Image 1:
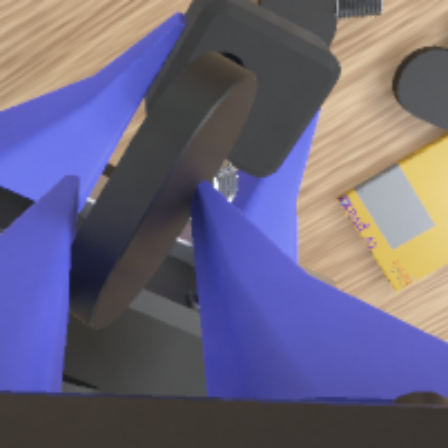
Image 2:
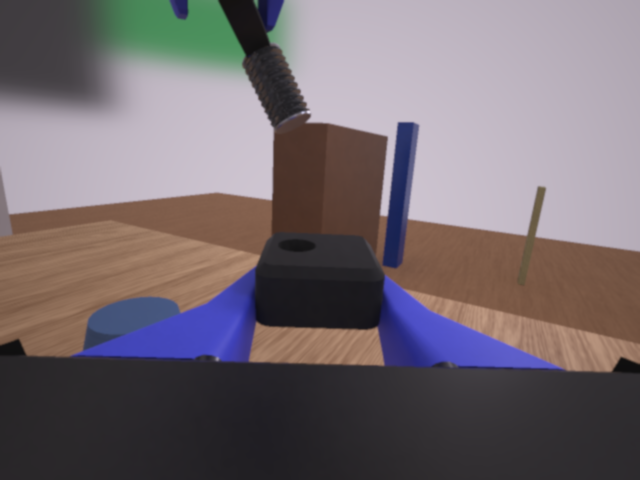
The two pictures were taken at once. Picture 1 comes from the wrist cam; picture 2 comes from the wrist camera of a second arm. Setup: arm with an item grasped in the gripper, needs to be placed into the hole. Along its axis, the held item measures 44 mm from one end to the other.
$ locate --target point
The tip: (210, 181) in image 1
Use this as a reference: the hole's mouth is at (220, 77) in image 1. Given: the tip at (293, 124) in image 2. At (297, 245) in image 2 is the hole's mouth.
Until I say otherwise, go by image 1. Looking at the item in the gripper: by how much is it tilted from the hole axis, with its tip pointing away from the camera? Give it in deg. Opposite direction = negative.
+29
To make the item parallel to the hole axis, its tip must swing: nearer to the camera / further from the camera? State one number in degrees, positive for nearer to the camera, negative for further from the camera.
+29
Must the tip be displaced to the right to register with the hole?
Yes
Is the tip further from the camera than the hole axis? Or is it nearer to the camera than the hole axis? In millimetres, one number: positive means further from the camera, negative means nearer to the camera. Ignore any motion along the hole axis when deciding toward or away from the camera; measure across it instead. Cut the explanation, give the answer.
+5.2
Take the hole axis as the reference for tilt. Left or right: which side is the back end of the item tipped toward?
Left
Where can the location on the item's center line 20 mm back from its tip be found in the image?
(179, 188)
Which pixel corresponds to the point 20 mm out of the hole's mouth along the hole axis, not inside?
(233, 114)
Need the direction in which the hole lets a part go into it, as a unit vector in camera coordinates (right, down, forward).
[-0.01, -0.38, 0.93]
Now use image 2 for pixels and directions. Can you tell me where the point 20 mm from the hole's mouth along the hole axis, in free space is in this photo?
(299, 175)
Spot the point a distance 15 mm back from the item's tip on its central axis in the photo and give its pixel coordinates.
(264, 63)
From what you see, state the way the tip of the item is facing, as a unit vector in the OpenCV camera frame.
[0.43, 0.90, 0.09]
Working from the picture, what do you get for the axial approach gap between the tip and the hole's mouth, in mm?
32.9
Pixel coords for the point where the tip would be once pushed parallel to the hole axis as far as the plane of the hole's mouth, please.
(290, 255)
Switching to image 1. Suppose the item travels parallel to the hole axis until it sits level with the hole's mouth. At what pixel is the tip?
(194, 108)
